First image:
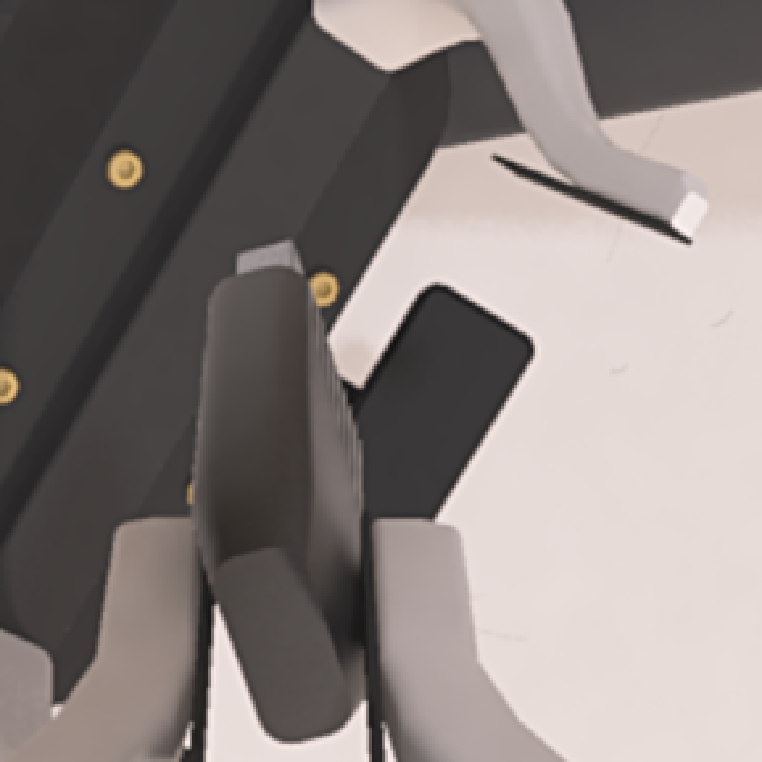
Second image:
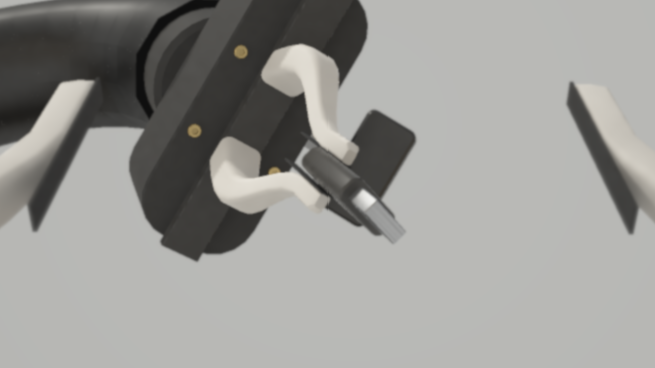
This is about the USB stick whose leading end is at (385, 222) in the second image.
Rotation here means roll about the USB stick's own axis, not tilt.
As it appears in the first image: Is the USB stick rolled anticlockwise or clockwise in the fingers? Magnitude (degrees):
17° anticlockwise
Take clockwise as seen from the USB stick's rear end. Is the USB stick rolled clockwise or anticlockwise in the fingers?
anticlockwise
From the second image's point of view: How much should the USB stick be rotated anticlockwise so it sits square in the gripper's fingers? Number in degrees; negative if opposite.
+17
